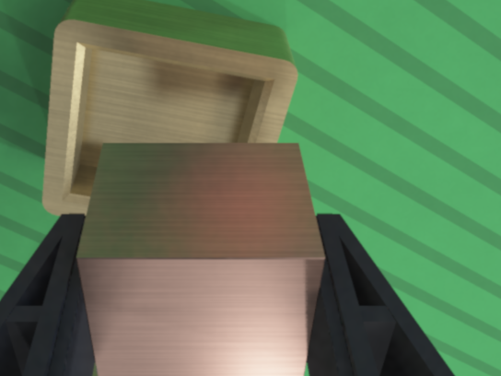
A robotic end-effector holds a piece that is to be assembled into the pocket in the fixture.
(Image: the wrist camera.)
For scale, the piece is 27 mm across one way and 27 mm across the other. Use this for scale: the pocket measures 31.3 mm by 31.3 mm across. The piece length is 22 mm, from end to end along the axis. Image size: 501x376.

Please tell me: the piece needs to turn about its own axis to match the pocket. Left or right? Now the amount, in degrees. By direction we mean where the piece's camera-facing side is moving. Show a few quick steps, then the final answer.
Across its leading end, its midline runs from (111, 214) to (289, 214)
Matched to the pocket, that would run from (111, 201) to (286, 227)
So it's rolled about 11° left
Answer: Right, 11 degrees
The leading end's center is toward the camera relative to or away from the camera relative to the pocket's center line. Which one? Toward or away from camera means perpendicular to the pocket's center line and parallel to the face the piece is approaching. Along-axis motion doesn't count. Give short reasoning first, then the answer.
Leading end at (200, 214), pocket at (161, 144)
Gap along the axis ≈ 21.2 mm
Pushed straight in, it lands at (201, 140)
Its miss has a component of 6.0 px toward the camera
Scale that way ≈ 4.63 px/mm
Offset = 6.0 / 4.63 = 1.3 mm
Answer: Toward
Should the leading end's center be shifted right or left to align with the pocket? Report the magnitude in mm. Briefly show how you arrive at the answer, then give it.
Leading end at (200, 214), pocket at (161, 144)
Gap along the axis ≈ 21.2 mm
Pushed straight in, it lands at (201, 140)
Its miss has a component of 40.1 px right
Scale that way ≈ 5.47 px/mm
Offset = 40.1 / 5.47 = 7.3 mm
Answer: Left, 7.3 mm
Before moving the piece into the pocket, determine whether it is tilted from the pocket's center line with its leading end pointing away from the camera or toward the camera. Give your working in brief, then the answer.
Leading end at (200, 214)
20 mm back along its center line: (200, 325)
If it were straight, that would be at (199, 318)
The difference has a component of 7.3 px away from the camera
At about 5.57 px/mm, that's 7.3 / 5.57 = 1.3 mm
Its back end leans asin(1.3 / 20) = 4° that way, so its leading end points toward the camera
Answer: Toward
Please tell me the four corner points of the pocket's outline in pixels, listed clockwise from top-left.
(83, 50), (265, 84), (225, 222), (68, 197)
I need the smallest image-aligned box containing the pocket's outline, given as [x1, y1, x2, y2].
[68, 50, 265, 222]
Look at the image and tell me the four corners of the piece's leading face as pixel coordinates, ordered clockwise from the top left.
(102, 142), (298, 142), (282, 275), (118, 275)
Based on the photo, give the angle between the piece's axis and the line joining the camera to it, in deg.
43 degrees
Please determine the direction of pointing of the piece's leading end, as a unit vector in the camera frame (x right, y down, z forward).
[0.00, -0.58, 0.81]
